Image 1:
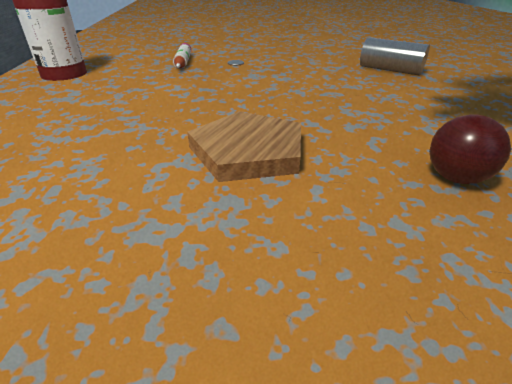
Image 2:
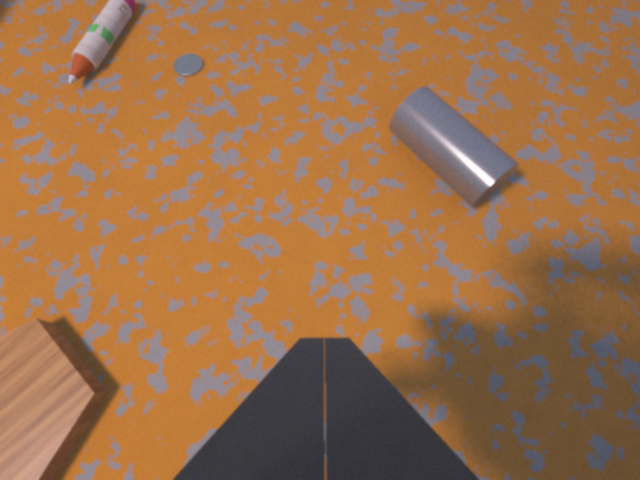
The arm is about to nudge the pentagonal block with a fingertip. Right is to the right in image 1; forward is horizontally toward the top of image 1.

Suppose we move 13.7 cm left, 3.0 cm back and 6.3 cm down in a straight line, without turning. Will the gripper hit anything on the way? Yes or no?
No
